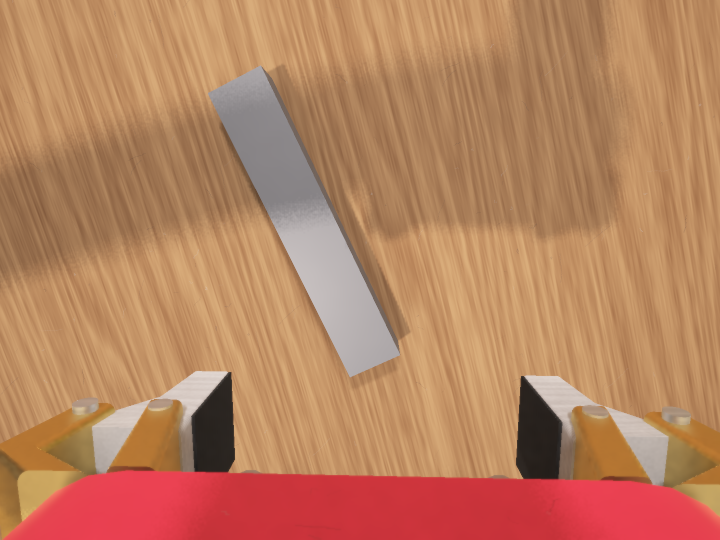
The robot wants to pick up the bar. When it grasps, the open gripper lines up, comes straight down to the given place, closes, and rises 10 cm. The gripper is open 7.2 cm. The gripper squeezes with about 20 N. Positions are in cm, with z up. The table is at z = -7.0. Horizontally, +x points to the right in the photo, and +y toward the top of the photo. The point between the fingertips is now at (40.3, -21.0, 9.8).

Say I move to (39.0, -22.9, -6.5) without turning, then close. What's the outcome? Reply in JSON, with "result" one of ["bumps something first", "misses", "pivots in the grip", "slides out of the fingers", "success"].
{"result": "success"}

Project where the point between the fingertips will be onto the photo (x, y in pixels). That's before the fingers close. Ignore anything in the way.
(352, 321)
